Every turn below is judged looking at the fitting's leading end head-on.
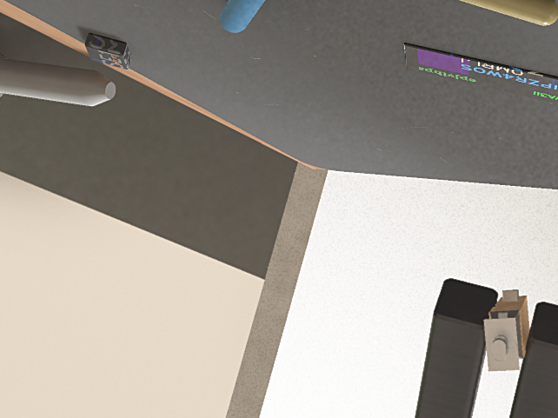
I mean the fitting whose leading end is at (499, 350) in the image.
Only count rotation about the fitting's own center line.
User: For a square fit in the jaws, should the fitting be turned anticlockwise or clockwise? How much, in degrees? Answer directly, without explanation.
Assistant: 18 degrees clockwise
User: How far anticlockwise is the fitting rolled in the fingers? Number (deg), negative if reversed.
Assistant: 18
